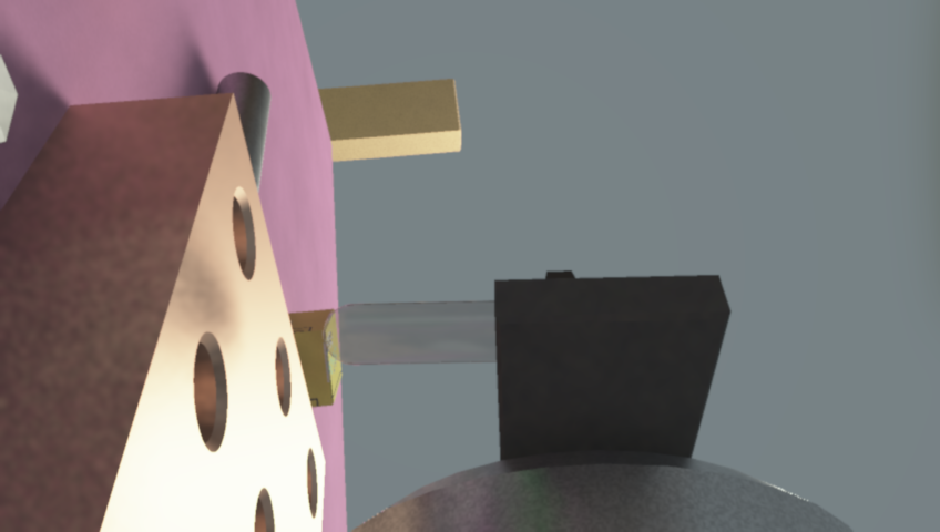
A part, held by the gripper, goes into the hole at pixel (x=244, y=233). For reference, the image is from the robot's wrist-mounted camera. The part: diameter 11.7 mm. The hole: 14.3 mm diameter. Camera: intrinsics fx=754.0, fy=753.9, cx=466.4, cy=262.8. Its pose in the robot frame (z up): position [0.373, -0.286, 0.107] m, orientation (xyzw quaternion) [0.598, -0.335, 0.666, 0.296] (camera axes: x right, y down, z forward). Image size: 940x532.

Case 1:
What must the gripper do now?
Swing the part's back end 4° toward the top of the picture and 6° further from the camera, pivoting on its tip. Shift the part 20.1 mm toward the top of the picture and 6.4 mm nearer to the camera. Then push it straight in.
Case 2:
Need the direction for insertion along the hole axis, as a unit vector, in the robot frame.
[0.00, 0.00, -1.00]
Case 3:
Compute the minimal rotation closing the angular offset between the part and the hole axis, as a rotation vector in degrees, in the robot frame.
[3, 7, 0]
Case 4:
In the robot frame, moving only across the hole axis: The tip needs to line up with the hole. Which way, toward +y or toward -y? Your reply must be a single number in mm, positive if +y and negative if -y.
17.0
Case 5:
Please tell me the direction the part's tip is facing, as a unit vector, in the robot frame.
[0.12, -0.05, -0.99]
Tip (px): (324, 334)
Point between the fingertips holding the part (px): (557, 312)
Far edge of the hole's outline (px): (253, 235)
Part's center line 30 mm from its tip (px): (481, 331)
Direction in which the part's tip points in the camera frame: [-1.00, 0.02, 0.05]
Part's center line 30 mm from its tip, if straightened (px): (480, 319)
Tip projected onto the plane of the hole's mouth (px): (262, 340)
